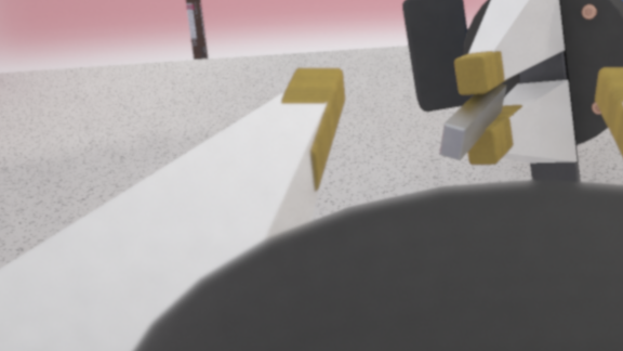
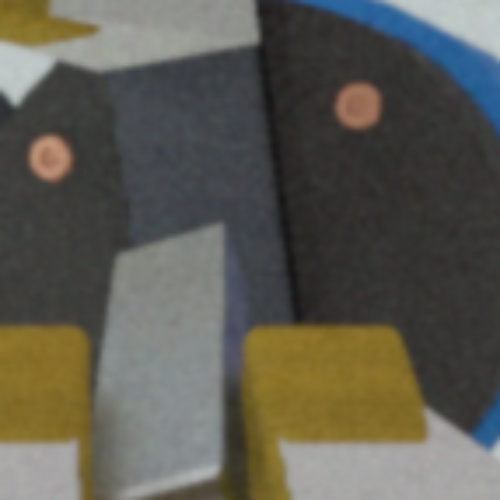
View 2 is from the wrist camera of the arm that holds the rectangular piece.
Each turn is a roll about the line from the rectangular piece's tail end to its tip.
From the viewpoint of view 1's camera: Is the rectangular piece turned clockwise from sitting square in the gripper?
yes
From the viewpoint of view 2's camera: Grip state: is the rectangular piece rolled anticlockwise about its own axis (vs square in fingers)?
yes
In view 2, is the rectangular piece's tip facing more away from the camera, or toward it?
away
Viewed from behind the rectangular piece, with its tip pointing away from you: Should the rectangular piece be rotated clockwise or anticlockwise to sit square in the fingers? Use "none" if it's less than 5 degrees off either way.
clockwise
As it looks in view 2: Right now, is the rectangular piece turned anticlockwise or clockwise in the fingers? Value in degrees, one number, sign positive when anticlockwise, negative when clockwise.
20
